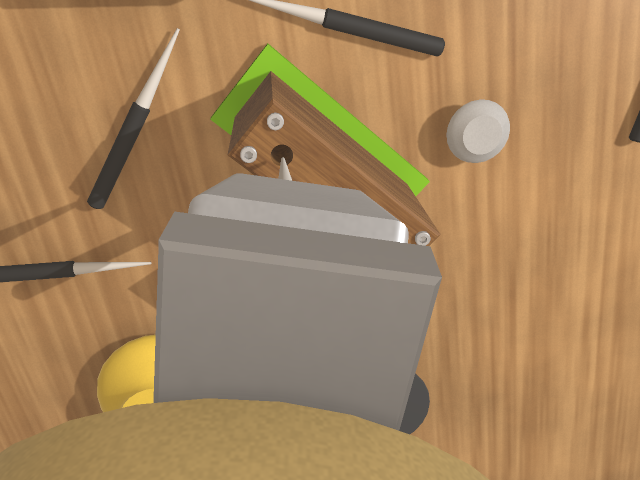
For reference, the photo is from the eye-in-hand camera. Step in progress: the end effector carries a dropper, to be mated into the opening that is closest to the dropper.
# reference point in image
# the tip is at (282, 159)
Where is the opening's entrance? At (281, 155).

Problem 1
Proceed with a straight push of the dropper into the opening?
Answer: Yes. It's lined up and straight, so slide it straight in.
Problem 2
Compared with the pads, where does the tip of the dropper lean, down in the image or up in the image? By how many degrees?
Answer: Down, 1.9 deg
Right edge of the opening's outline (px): (293, 154)
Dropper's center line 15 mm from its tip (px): (284, 172)
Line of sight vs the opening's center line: 16.8 deg
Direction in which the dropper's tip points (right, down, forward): [-0.09, -0.42, 0.90]
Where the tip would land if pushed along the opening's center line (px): (282, 154)
